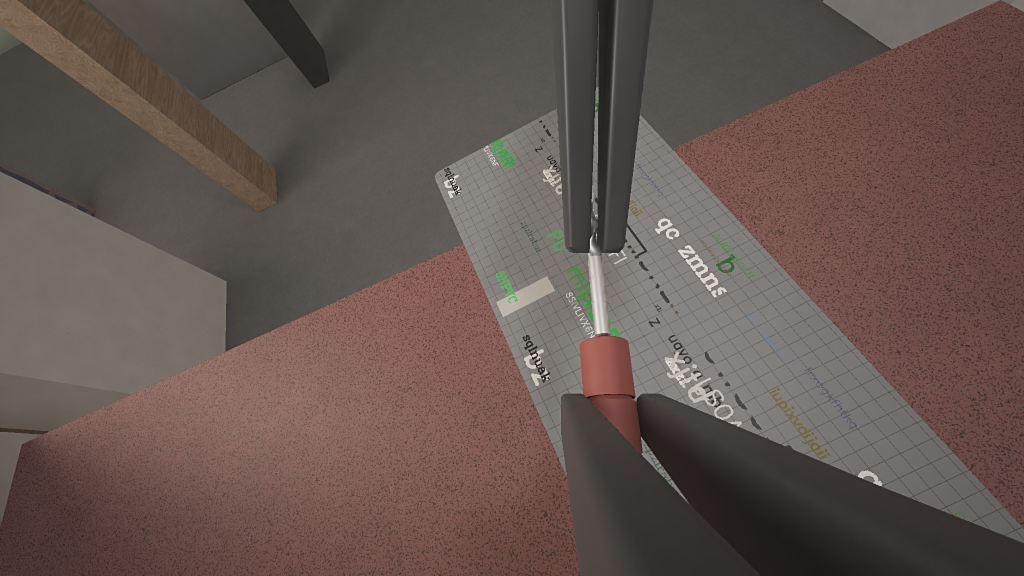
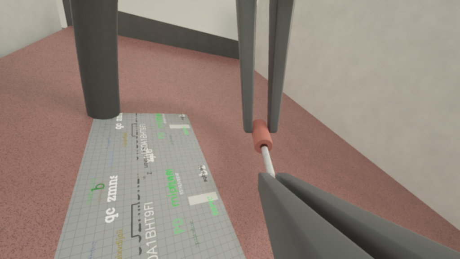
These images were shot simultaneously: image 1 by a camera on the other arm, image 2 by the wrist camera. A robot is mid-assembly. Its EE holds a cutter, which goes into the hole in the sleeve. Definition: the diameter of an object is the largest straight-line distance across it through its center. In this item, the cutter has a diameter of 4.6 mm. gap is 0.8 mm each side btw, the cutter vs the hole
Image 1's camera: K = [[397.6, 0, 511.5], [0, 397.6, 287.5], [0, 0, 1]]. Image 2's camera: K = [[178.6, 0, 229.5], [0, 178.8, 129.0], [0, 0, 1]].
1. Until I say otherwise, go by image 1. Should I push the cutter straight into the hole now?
Yes. It's lined up and straight, so push it straight in.
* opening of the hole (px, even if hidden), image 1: (603, 343)
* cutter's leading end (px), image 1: (602, 336)
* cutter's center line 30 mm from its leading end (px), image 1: (593, 247)
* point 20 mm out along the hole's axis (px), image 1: (597, 280)
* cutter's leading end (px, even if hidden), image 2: (264, 148)
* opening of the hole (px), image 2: (263, 146)
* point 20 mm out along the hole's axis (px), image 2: (268, 166)
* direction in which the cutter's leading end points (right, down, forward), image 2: [-0.01, -0.55, 0.84]
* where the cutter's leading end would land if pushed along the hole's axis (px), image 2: (263, 146)
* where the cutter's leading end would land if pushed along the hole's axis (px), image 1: (603, 343)
